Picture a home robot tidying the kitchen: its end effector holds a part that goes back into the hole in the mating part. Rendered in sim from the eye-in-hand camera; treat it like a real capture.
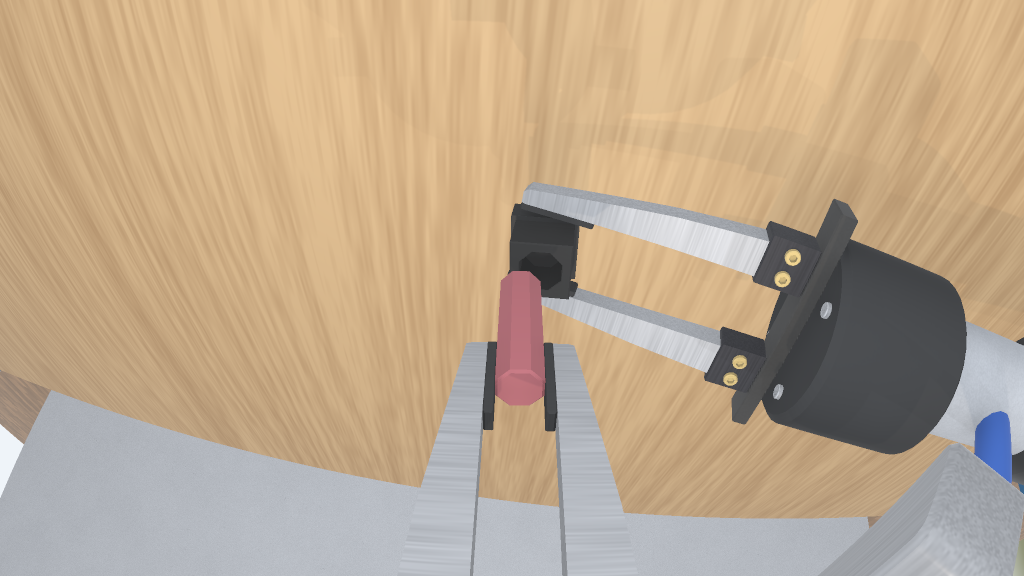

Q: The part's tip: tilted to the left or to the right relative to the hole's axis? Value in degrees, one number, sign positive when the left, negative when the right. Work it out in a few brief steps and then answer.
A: Tip at [520, 286]
30 mm back along its center line: [520, 355]
If it were straight, that would be at [505, 353]
The difference has a component of 14.2 px to the right
At about 4.16 px/mm, that's 14.2 / 4.16 = 3.4 mm
Its rear end leans asin(3.4 / 30) = 7° that way, so its tip points to the left
Answer: 7
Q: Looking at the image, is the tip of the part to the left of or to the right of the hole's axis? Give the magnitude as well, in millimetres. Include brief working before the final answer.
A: Tip at [520, 286], hole at [540, 271]
Gap along the axis ≈ 10.1 mm
Pushed straight in, it lands at [524, 268]
Its miss has a component of 16.0 px to the left
Scale that way ≈ 3.33 px/mm
Offset = 16.0 / 3.33 = 4.8 mm
Answer: left, 4.8 mm
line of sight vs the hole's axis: 31°
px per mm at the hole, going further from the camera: 2.8
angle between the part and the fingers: 0°
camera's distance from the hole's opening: 16.5 cm
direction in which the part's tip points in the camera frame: [0.02, -0.55, 0.84]
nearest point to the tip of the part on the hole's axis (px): [537, 289]
